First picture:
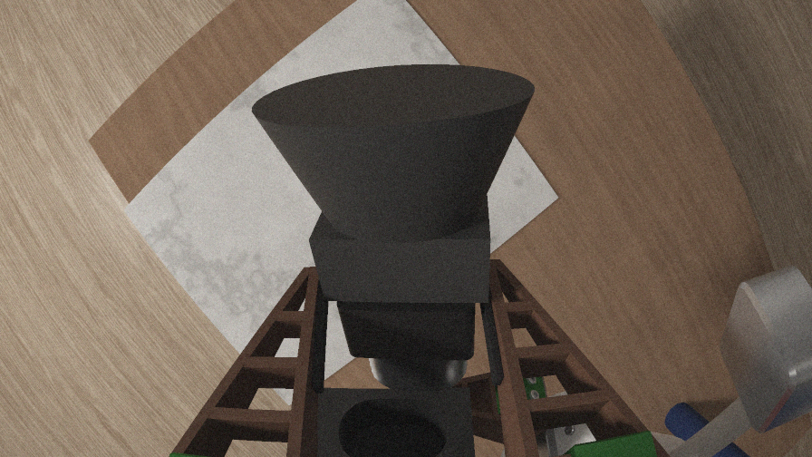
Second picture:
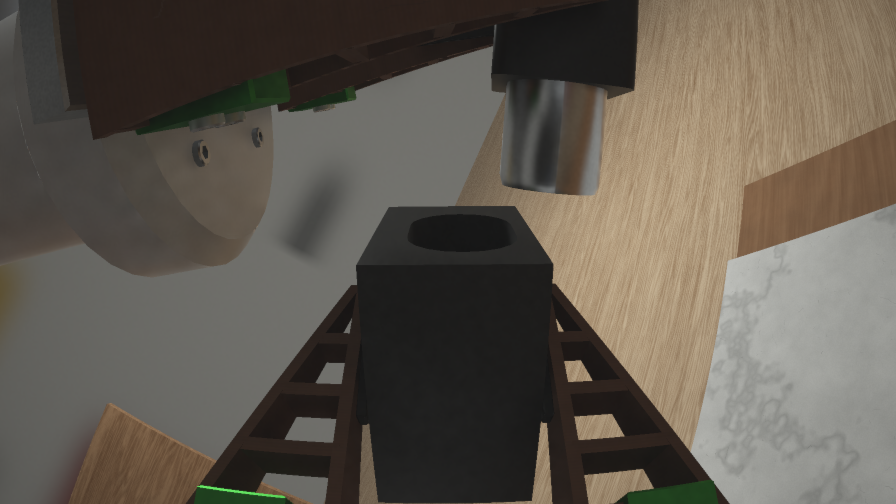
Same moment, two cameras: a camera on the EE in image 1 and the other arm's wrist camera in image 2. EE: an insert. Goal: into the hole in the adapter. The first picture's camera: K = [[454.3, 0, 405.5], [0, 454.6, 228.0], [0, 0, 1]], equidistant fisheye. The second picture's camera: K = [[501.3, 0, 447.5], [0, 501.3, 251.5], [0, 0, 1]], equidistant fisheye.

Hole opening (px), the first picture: [392, 431]
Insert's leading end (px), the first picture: [419, 366]
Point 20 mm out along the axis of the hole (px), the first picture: [388, 401]
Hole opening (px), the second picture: [461, 230]
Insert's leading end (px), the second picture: [546, 186]
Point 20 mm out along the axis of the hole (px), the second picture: [461, 140]
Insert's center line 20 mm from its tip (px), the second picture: [554, 89]
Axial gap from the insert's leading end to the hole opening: 11.3 mm
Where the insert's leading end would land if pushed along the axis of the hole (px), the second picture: [544, 239]
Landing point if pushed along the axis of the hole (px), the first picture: [419, 384]
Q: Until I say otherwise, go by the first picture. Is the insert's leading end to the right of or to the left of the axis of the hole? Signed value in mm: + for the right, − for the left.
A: 9.5
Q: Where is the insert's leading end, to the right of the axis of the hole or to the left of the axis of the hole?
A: Right
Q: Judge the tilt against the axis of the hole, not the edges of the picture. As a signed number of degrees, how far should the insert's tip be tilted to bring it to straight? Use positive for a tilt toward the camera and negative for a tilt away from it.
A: -4.6°
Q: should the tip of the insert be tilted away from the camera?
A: yes
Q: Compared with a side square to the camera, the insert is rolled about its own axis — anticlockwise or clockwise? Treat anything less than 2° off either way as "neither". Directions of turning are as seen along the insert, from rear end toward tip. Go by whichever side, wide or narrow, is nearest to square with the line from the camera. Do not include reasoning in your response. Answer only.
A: Clockwise
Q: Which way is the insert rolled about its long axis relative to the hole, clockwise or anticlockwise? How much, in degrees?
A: 5.4° clockwise
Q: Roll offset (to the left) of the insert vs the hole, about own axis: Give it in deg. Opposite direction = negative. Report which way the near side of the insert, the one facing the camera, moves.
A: 5.4
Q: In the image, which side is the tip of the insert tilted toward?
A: Right
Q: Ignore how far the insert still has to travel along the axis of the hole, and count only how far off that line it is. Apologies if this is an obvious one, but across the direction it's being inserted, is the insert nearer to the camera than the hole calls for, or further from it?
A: further
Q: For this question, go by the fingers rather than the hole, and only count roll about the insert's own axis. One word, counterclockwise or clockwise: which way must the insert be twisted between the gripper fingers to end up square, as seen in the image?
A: counterclockwise
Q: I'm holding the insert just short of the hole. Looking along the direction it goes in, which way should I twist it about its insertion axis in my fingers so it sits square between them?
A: Counterclockwise
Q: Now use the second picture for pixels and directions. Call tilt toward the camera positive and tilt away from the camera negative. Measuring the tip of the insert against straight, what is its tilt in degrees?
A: +3.8°
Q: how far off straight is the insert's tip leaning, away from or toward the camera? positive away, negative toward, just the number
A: -3.8°
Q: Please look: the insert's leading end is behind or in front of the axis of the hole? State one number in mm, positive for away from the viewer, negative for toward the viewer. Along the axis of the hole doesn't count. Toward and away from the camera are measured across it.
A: -6.5
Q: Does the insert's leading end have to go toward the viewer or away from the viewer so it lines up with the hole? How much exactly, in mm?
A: 6.5 mm away
